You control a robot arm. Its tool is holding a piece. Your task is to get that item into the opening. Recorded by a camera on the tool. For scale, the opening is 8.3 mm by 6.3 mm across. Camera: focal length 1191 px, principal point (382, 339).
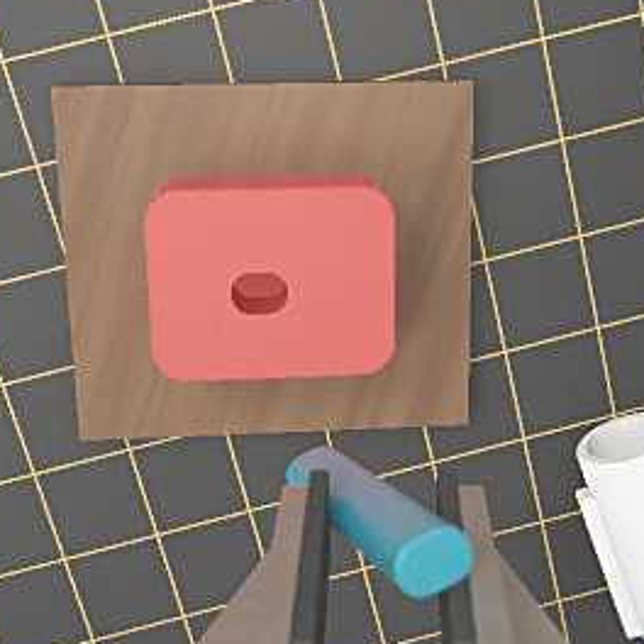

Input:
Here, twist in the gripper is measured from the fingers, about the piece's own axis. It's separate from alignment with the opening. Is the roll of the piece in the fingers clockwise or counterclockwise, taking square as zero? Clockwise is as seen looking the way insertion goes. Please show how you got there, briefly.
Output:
Across its tip, its midline runs from (288, 484) to (342, 458)
Square in the fingers, that would run from (285, 472) to (344, 469)
So it's rolled about 22° counterclockwise
So: counterclockwise

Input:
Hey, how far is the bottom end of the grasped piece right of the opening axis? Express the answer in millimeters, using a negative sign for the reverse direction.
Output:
5.4

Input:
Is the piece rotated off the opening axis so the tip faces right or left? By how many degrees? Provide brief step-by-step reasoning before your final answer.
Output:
Tip at (315, 471)
30 mm back along its center line: (388, 527)
If it were straight, that would be at (330, 588)
The difference has a component of 62.5 px right
At about 10.16 px/mm, that's 62.5 / 10.16 = 6.2 mm
Its tail end leans asin(6.2 / 30) = 12° that way, so its tip points left
So: left, 12 degrees

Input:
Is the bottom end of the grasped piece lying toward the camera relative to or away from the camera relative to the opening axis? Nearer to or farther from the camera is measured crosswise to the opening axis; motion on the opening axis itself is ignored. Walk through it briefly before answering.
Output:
Tip at (315, 471), opening at (259, 294)
Gap along the axis ≈ 33.2 mm
Pushed straight in, it lands at (304, 385)
Its miss has a component of 94.5 px away from the camera
Scale that way ≈ 6.52 px/mm
Offset = 94.5 / 6.52 = 14.5 mm
So: away

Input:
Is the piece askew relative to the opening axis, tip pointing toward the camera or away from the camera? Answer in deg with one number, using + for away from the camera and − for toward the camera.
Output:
11

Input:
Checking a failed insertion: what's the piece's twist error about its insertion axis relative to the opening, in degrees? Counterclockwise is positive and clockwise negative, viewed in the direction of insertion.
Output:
20°
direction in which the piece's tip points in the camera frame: [-0.29, -0.08, 0.95]
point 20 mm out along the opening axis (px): (260, 331)
